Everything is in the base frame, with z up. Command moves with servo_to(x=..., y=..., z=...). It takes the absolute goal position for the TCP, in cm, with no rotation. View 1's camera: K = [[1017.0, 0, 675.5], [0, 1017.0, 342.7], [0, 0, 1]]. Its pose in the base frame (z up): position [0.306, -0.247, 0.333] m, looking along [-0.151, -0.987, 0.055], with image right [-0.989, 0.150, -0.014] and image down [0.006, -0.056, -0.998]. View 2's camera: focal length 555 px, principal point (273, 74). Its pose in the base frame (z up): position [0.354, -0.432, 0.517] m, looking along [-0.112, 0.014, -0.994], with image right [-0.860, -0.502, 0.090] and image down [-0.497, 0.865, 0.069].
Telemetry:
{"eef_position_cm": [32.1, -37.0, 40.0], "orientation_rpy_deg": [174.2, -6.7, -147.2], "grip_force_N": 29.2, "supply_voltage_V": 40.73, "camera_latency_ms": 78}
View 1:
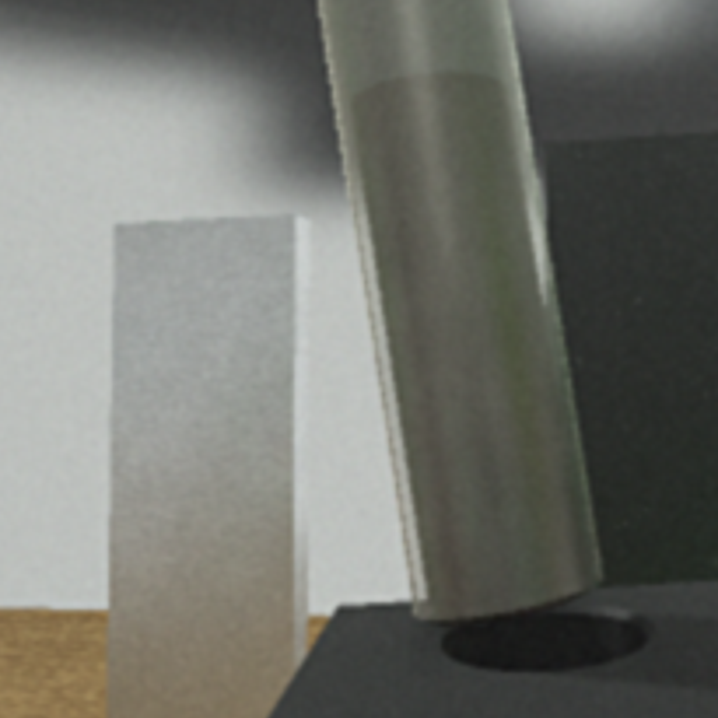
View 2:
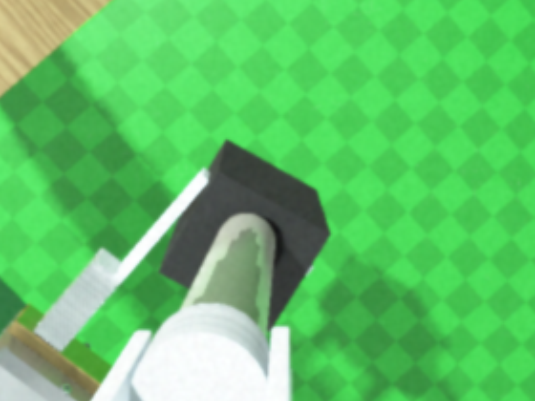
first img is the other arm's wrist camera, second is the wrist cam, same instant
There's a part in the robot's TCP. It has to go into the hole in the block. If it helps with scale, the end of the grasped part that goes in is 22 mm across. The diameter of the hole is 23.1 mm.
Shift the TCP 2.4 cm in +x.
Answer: servo_to(x=34.5, y=-37.0, z=40.0)
